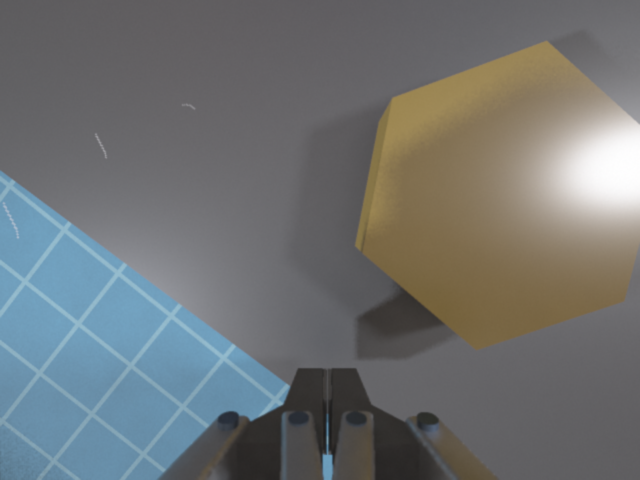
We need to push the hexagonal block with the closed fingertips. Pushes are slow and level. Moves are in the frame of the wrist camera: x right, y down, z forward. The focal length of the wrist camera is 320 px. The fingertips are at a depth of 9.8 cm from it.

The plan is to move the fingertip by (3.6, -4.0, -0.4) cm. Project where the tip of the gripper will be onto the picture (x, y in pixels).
(447, 262)

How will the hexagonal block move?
It slides along with almost no turn.

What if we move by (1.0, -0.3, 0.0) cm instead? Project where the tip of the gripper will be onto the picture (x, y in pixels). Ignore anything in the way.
(358, 383)
